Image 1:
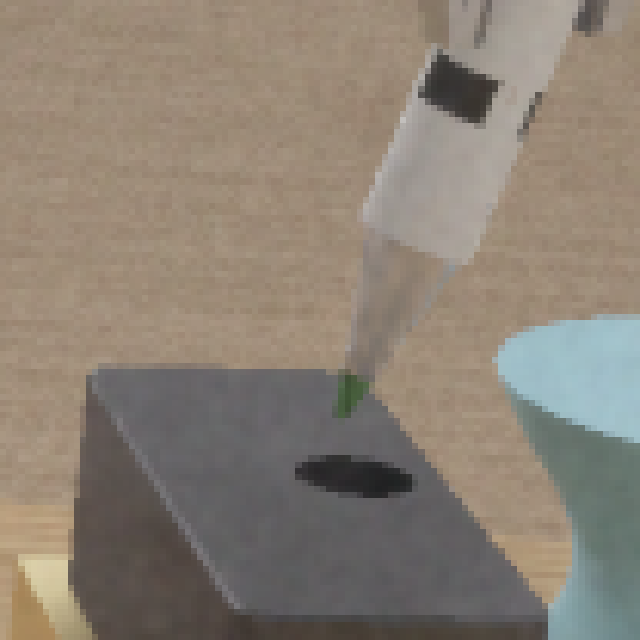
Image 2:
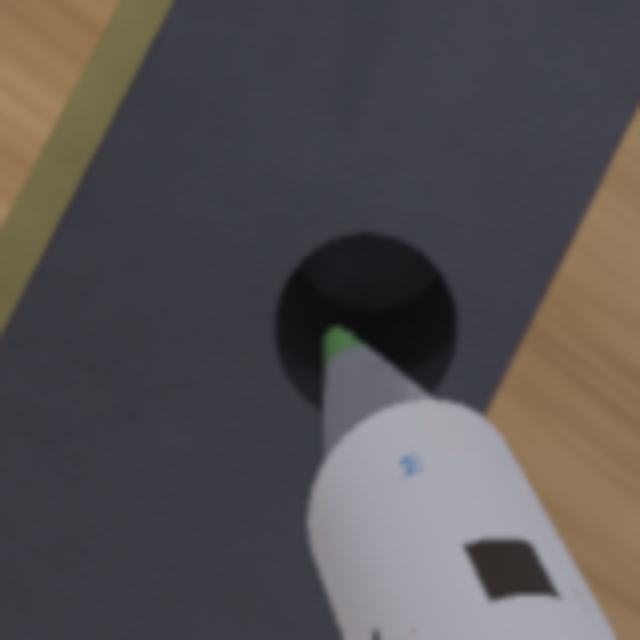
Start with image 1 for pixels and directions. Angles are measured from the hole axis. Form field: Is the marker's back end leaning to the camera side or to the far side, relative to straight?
The back end leans 4.4° to the far side.

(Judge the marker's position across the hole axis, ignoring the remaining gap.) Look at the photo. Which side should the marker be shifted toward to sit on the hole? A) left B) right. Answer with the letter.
B

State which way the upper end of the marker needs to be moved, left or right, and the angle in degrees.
Left, 15.8 degrees

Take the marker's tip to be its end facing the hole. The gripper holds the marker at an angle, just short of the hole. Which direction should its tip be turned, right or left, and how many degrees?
Right, 15.8 degrees
